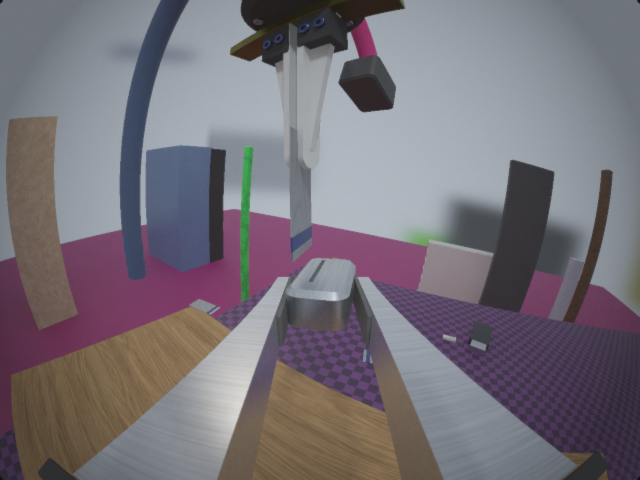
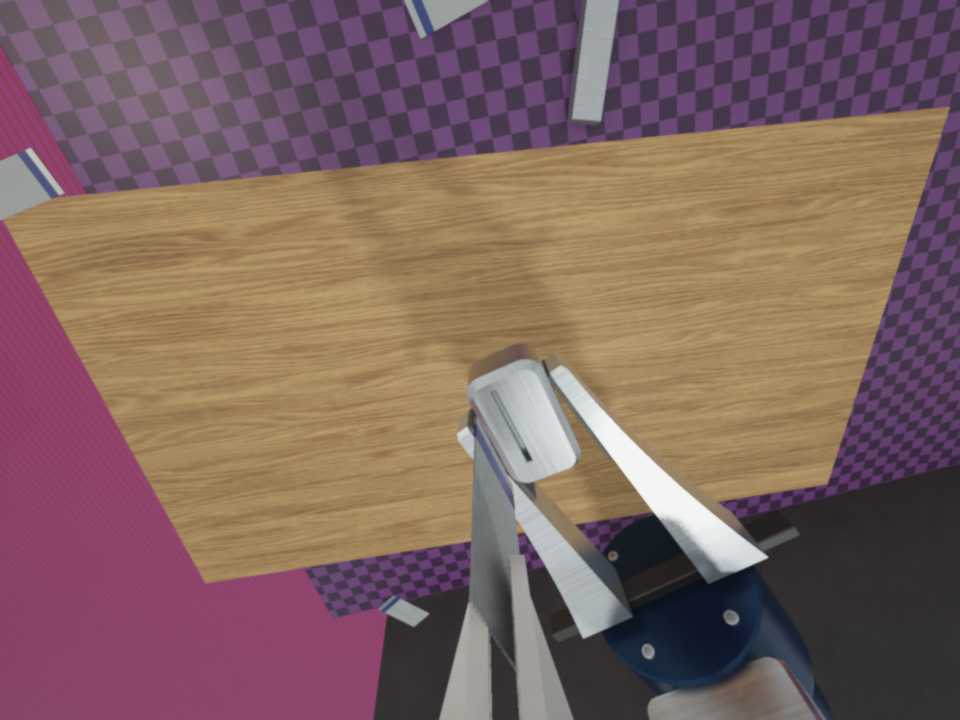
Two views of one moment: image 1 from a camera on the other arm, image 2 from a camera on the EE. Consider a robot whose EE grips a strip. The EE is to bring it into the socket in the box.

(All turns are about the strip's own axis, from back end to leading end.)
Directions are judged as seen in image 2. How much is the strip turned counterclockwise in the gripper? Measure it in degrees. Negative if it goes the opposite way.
21
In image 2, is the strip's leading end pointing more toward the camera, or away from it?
Away
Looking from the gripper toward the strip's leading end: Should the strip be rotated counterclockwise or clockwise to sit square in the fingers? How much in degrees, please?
21° clockwise
